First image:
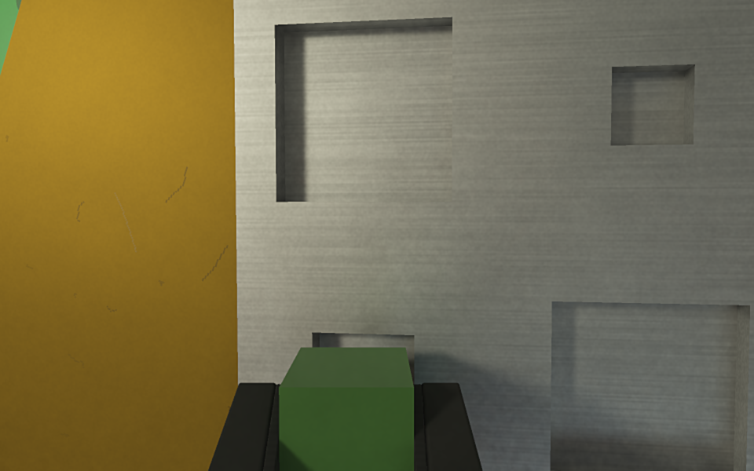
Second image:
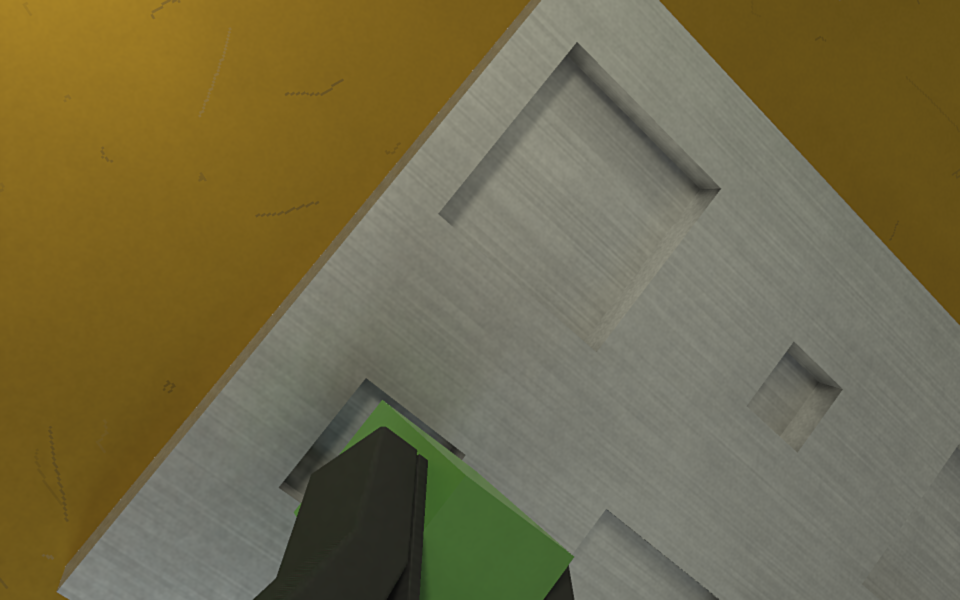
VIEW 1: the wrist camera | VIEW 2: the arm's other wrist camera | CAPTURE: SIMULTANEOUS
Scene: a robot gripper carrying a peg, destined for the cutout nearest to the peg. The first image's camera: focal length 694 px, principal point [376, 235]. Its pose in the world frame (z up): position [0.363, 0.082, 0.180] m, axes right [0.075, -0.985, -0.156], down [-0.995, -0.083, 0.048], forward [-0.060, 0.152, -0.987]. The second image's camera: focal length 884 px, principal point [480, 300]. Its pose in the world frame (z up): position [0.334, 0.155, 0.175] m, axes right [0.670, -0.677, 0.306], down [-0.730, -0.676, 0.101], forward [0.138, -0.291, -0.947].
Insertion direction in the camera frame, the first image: [0.16, -0.05, 0.99]
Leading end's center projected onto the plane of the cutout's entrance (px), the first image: [362, 385]

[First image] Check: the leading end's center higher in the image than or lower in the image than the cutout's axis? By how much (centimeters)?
0.00 cm
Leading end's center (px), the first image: [353, 399]
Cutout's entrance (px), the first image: [362, 385]
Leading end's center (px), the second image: [388, 490]

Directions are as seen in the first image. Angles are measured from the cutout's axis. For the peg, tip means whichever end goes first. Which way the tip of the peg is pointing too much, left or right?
It points too much to the left.
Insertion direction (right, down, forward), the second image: [-0.31, -0.10, 0.95]
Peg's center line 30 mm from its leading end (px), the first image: [346, 451]
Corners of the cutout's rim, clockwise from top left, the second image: [365, 377], [465, 455], [383, 561], [278, 487]
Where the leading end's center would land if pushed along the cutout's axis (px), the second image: [375, 470]
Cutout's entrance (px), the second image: [375, 470]
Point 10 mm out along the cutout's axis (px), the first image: [354, 398]
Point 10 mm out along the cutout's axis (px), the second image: [387, 489]
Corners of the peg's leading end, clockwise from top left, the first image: [300, 347], [405, 347], [405, 450], [301, 450]
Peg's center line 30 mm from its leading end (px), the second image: [467, 581]
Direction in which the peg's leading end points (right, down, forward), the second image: [-0.42, -0.19, 0.89]
